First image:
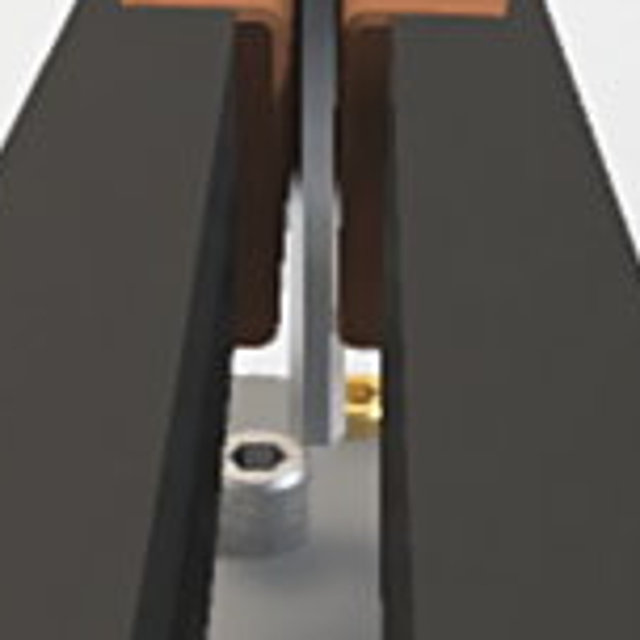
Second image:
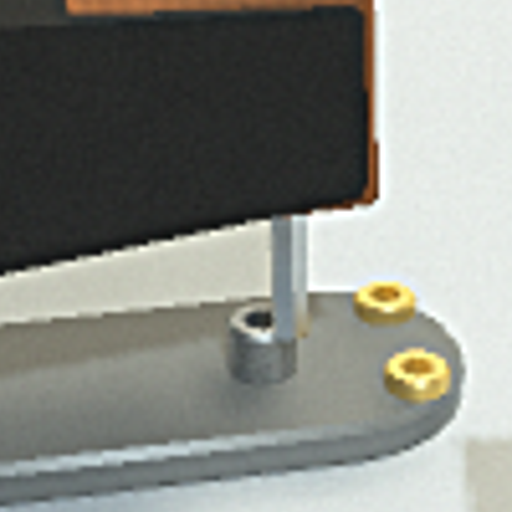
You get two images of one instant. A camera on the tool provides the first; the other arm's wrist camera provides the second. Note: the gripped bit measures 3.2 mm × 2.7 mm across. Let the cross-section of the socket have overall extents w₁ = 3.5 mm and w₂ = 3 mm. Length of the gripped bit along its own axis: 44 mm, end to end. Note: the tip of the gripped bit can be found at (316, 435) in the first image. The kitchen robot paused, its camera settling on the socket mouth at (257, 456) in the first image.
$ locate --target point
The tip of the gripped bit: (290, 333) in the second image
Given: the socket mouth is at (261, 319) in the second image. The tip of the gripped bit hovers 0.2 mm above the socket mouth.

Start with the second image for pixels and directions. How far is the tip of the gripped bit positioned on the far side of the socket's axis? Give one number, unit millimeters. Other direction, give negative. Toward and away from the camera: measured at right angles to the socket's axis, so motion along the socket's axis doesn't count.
-3
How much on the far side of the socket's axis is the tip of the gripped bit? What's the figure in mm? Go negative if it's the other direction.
-3
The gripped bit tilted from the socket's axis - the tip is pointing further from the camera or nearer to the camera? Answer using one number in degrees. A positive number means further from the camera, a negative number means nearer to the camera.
-0.8
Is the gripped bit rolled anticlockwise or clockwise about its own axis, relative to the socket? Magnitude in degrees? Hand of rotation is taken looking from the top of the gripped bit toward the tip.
Hard to tell from this view: somewhere between 20.0° clockwise and 11.0° anticlockwise. A closer look or another angle would help.
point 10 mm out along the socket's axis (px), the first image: (259, 298)
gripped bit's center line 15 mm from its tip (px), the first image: (318, 198)
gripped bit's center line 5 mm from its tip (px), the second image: (289, 280)
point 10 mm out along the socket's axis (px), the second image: (257, 212)
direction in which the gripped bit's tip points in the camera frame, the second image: [0.01, 0.82, 0.58]
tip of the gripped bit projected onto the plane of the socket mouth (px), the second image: (291, 335)
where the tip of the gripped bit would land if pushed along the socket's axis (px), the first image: (316, 438)
